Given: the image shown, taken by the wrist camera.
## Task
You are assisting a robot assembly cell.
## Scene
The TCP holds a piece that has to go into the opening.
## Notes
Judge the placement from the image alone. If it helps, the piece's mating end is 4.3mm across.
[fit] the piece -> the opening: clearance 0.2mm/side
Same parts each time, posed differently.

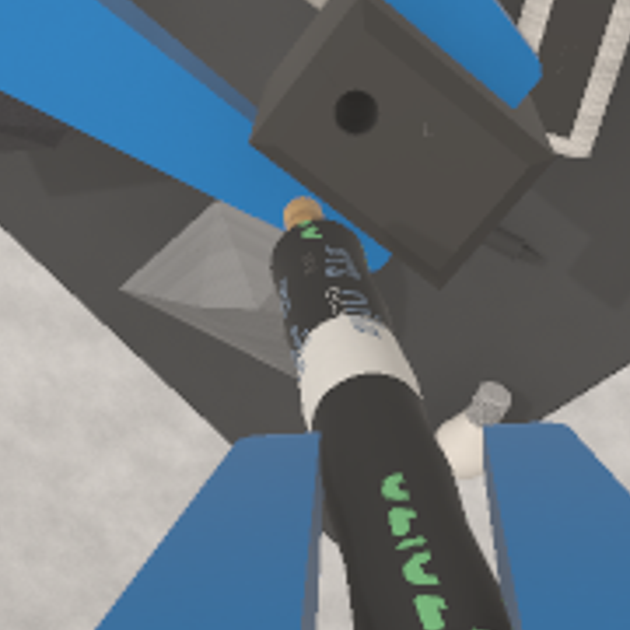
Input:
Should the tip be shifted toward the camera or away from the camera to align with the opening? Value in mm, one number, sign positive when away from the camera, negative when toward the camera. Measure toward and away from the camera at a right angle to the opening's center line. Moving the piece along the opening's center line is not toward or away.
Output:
-8.7

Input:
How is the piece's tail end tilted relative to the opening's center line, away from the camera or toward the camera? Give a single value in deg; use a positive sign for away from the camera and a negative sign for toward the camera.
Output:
1

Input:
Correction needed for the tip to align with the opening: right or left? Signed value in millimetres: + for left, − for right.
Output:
-4.9

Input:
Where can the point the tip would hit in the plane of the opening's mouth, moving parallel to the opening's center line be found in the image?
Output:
(307, 183)

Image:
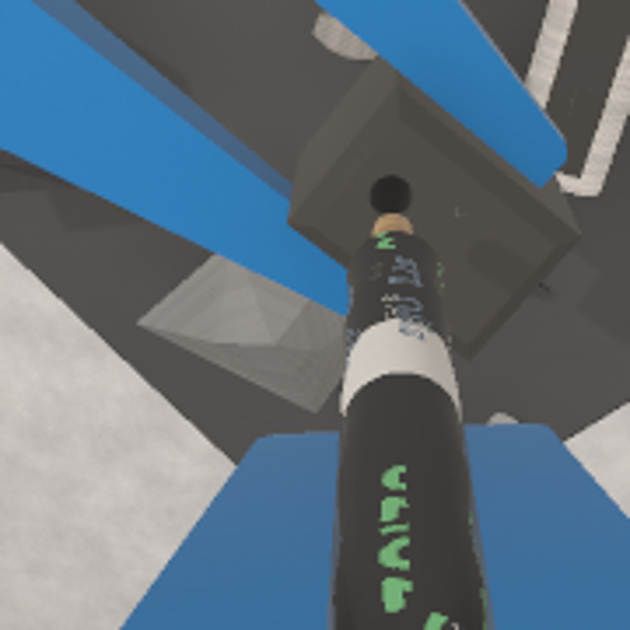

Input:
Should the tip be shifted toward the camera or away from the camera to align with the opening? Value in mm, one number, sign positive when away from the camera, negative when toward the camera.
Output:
0.0

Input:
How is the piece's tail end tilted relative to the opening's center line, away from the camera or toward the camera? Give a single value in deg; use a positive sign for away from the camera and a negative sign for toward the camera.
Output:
0

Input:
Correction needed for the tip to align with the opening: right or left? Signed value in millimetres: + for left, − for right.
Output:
0.0

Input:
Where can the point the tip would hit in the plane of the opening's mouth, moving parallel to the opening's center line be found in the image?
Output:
(391, 196)

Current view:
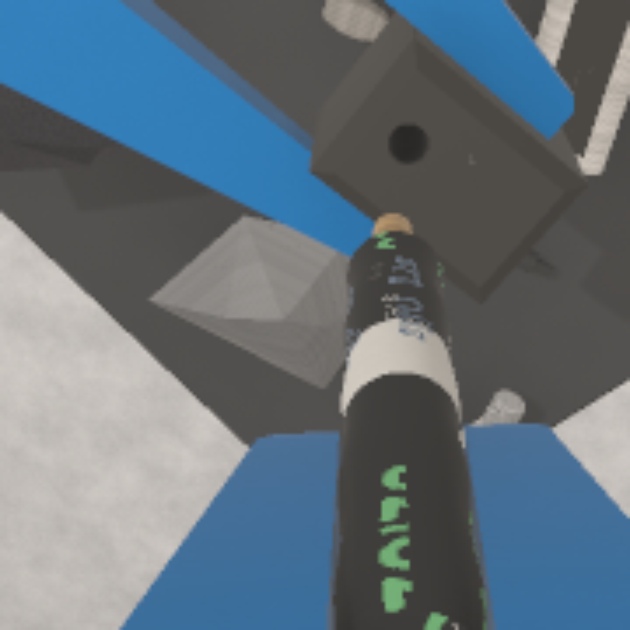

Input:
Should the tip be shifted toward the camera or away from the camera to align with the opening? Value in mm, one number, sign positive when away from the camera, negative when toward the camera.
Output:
-2.8

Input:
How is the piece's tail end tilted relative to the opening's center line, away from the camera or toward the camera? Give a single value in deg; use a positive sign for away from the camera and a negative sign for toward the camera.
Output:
0

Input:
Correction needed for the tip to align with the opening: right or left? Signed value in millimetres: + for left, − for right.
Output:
-2.5

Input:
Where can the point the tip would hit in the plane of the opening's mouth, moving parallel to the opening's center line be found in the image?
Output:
(389, 168)
